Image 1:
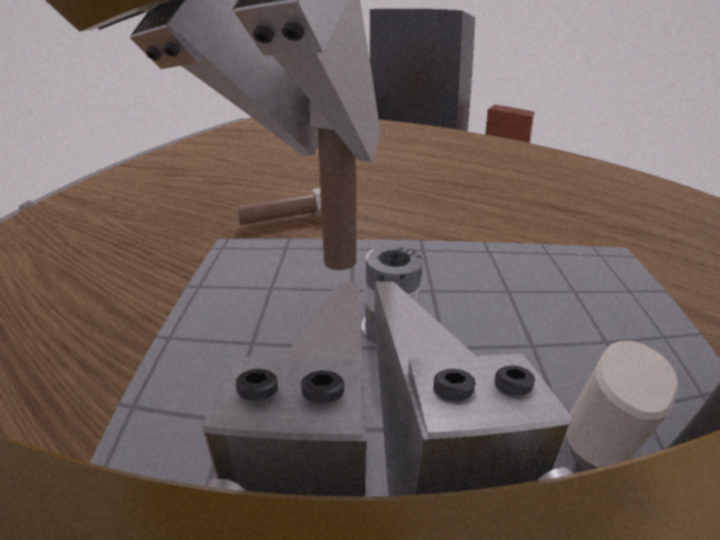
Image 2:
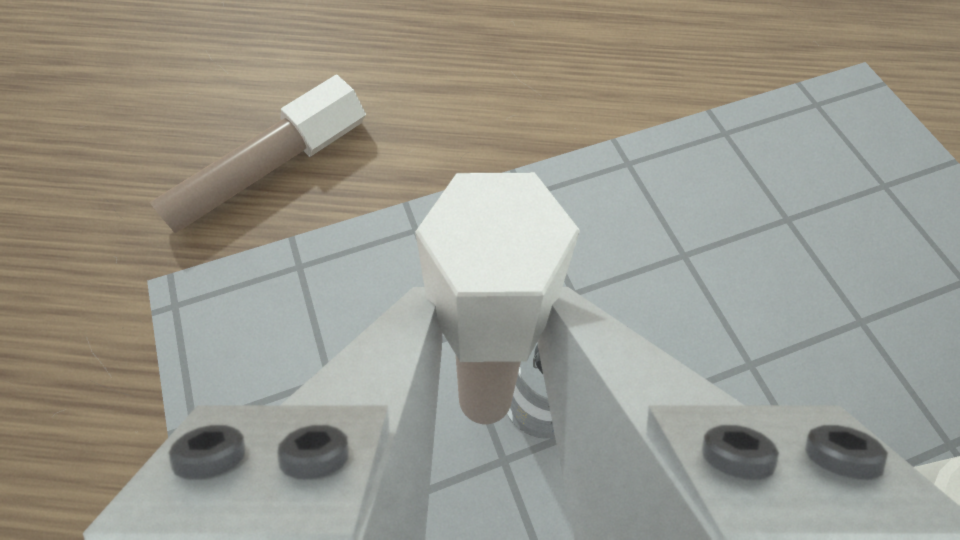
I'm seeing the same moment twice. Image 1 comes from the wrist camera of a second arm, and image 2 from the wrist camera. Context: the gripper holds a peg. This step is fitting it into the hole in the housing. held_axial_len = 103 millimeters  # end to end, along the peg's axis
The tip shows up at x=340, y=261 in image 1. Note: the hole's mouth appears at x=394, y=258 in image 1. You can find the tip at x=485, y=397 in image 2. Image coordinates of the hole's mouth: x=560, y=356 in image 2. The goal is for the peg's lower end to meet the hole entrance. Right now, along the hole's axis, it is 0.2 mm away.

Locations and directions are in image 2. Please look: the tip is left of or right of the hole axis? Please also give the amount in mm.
left, 19.8 mm
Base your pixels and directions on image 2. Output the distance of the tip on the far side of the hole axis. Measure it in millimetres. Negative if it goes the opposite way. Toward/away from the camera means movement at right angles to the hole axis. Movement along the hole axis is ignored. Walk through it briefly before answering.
Image 2: tip at x=485, y=397, hole at x=560, y=356
Image 1: tip at x=340, y=261, hole at x=394, y=258
Let g be the gap along the axis, d the offset away from image 2's camera, and s the offset to the right in image 2
s ≈ -19.8 mm
In image 2 it looks -21.2 mm out along the axis: 0.35 g + 0.93 d + 0.13 s = -21.2
In image 1 it looks -3.2 mm out along the axis: 0.86 g + 0.44 d - 0.27 s = -3.2
Solving: g = 0.4 mm, d = -20.2 mm
Answer: -20.2
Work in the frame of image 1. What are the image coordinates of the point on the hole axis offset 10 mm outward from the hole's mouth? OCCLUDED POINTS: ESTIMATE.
x=395, y=241
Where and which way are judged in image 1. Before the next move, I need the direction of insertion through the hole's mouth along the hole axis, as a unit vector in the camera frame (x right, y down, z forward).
[0.01, 0.84, 0.55]
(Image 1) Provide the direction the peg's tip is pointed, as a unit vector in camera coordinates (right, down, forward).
[0.01, 0.84, 0.55]
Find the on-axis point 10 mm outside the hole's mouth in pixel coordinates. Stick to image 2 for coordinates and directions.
x=564, y=346
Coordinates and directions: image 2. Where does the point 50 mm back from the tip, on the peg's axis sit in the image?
x=489, y=343
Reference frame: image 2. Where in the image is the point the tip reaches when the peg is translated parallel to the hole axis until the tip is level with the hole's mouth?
x=485, y=397
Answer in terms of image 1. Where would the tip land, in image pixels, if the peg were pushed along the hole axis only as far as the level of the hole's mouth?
x=340, y=261
